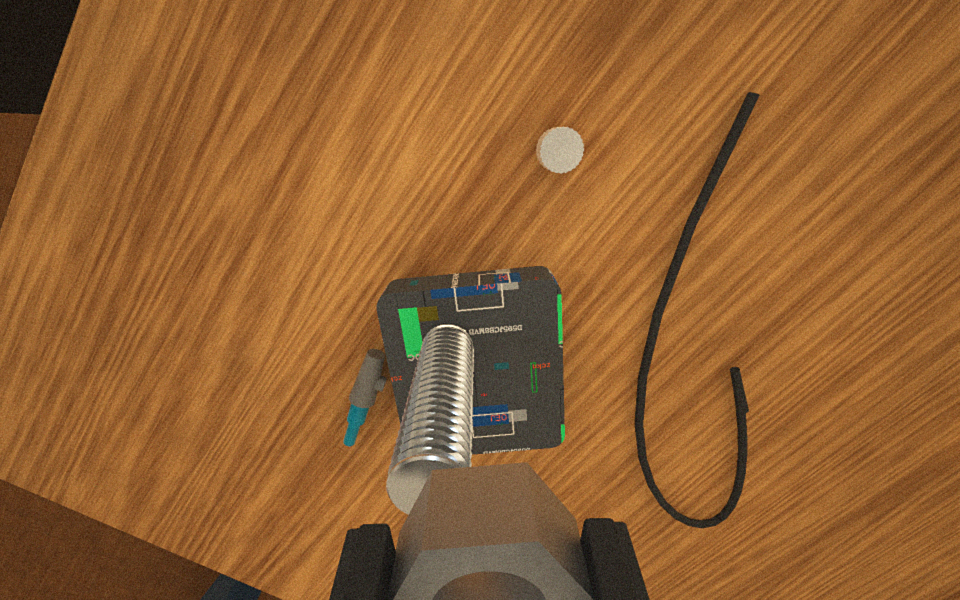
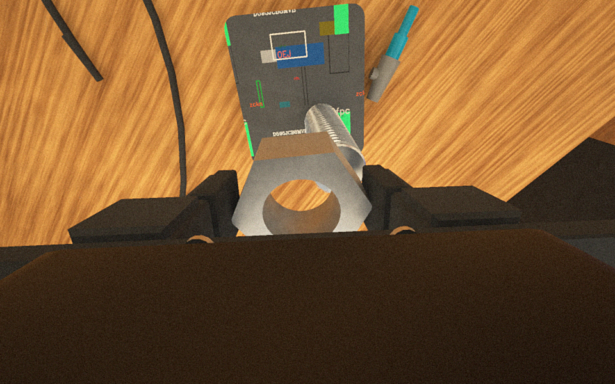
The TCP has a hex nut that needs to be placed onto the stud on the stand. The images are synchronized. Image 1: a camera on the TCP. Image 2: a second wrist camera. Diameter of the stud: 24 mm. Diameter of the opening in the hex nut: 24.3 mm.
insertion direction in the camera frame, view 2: [-0.05, -0.49, 0.87]
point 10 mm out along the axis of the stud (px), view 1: [423, 521]
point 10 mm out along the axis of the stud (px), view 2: [342, 181]
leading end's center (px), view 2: [300, 183]
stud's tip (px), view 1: [427, 490]
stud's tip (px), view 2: [338, 171]

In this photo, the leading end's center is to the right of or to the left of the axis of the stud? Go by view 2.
left

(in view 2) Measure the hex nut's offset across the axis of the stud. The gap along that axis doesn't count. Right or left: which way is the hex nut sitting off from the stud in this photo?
left
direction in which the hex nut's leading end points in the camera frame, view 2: [-0.05, -0.49, 0.87]
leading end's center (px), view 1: [486, 524]
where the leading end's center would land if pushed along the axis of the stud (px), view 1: [486, 489]
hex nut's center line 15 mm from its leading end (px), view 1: [488, 584]
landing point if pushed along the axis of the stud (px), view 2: [300, 171]
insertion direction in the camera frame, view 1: [-0.01, -0.37, 0.93]

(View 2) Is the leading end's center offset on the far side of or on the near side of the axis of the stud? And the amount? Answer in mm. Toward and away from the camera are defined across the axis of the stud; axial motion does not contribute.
near side, 3.0 mm

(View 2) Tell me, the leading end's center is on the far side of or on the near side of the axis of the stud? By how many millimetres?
near side, 3.0 mm
